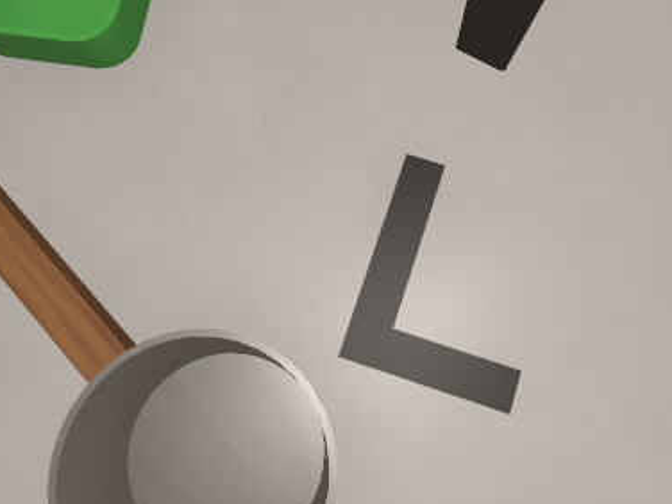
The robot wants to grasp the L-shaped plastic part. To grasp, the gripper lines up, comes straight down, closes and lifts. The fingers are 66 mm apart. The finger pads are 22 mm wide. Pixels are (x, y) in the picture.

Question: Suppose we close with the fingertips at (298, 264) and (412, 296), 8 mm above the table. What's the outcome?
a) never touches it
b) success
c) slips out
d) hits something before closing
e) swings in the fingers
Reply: b
